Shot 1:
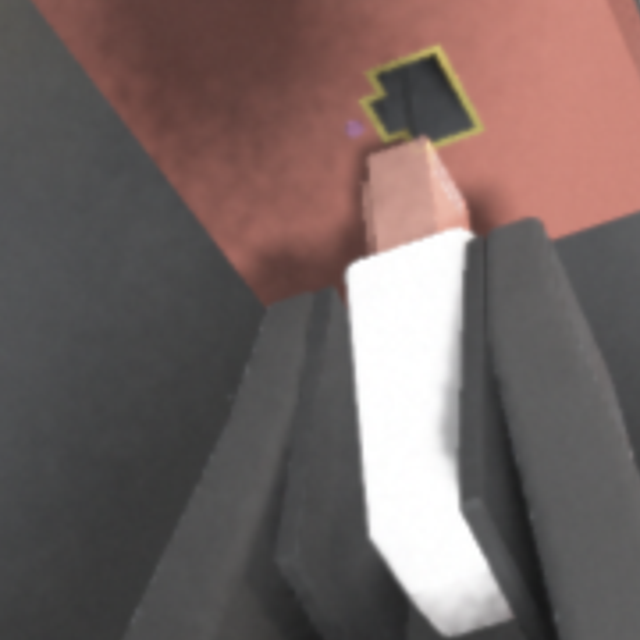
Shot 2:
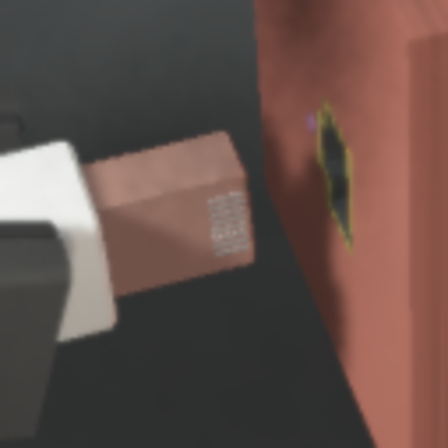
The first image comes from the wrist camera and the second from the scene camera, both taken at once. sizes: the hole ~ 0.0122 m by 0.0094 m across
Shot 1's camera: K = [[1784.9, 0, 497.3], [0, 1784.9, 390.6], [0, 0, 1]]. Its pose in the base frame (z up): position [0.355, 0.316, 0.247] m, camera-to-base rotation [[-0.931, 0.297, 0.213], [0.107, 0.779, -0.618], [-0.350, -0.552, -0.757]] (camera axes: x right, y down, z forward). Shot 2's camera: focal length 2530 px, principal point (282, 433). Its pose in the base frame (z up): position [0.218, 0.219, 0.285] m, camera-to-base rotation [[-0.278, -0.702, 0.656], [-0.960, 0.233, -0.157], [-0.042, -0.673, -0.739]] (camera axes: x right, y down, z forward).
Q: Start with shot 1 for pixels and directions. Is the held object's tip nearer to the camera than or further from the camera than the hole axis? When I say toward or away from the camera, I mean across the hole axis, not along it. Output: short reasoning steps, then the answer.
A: Shot 1: tip at (417, 179), hole at (426, 101)
Shot 2: tip at (242, 196), hole at (338, 178)
Let g be the gap along the axis, d the offset away from shot 1's camera, and s the offset to the right in shot 1
s ≈ -1.9 mm
In shot 1 it looks 8.1 mm out along the axis: 0.67 g + 0.74 d + 0.01 s = 8.1
In shot 2 it looks 9.6 mm out along the axis: 0.98 g + 0.18 d - 0.1 s = 9.6
Solving: g = 9.1 mm, d = 2.7 mm
Final answer: further
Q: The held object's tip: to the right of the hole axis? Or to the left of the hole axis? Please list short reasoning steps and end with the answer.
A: Tip at (417, 179), hole at (426, 101)
Gap along the axis ≈ 9.2 mm
Pushed straight in, it lands at (410, 121)
Its miss has a component of 17.4 px to the left
Scale that way ≈ 9.1 px/mm
Offset = 17.4 / 9.1 = 1.9 mm
Final answer: left
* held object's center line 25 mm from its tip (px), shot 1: (440, 362)
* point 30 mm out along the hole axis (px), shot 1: (451, 307)
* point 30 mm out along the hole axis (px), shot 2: (38, 247)
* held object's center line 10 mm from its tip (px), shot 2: (143, 221)
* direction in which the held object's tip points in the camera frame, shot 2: [0.96, -0.25, 0.14]
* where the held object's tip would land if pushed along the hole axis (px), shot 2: (331, 175)
